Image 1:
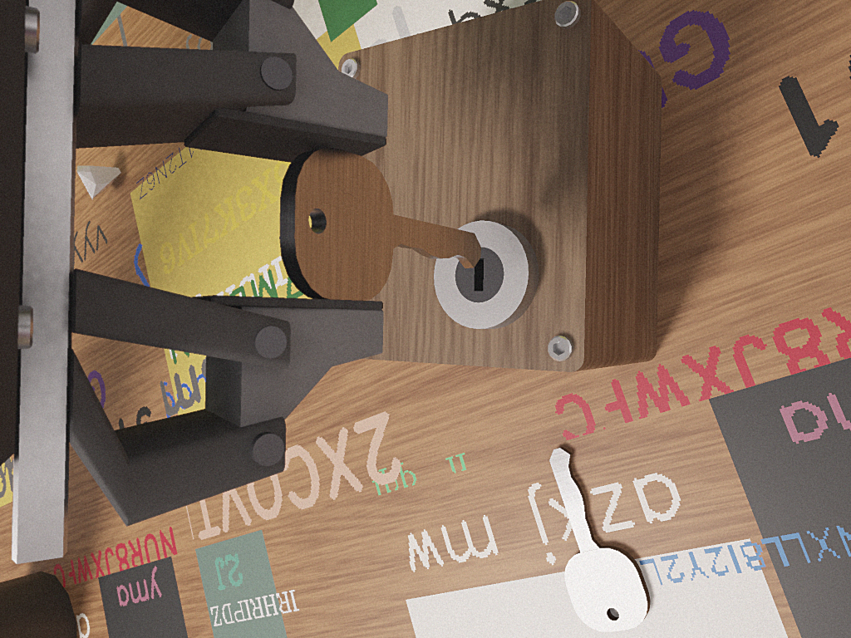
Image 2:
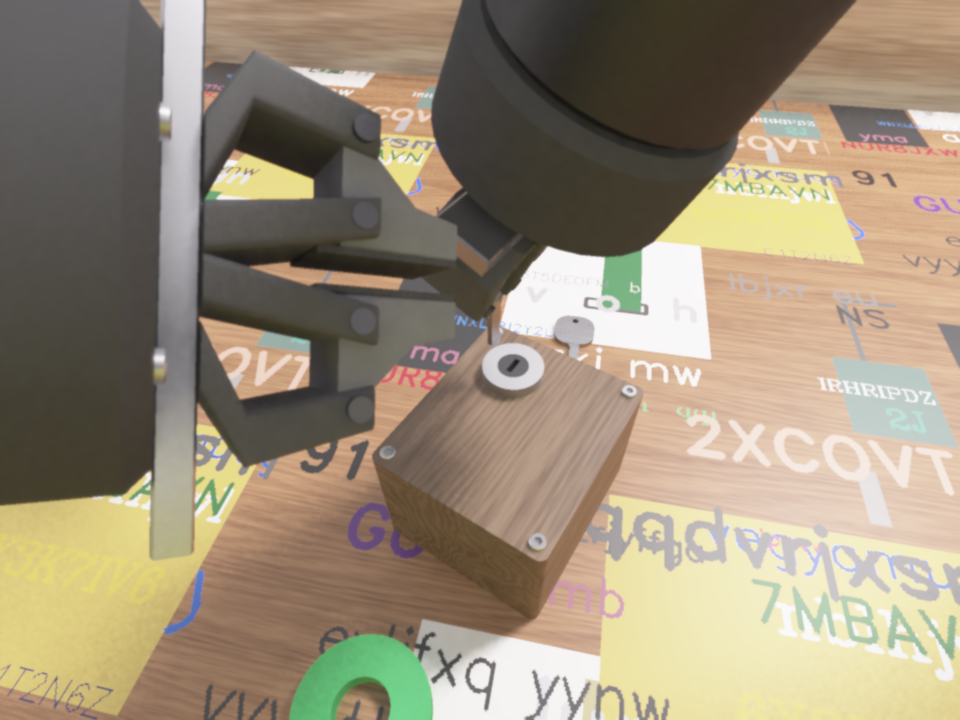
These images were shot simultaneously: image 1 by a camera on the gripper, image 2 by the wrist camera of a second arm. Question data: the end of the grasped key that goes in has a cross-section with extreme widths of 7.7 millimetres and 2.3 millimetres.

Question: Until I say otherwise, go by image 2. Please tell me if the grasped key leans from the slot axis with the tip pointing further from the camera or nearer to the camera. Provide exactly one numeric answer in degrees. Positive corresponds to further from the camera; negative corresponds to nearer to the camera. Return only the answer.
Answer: 0
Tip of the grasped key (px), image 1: (476, 252)
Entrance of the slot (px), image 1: (479, 274)
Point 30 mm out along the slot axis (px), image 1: (407, 265)
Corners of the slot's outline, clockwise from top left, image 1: (474, 258), (484, 258), (483, 291), (474, 291)
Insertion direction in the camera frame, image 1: [0.56, 0.01, 0.83]
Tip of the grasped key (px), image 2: (494, 344)
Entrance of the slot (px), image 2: (513, 365)
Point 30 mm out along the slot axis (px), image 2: (514, 314)
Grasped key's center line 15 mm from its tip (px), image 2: (494, 317)
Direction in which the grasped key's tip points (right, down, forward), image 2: [0.01, 0.68, 0.74]
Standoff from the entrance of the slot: 13.1 mm
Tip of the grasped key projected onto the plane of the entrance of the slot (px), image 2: (494, 365)
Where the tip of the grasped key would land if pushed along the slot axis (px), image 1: (503, 257)
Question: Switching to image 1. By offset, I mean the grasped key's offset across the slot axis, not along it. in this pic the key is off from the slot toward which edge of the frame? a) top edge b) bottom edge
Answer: a
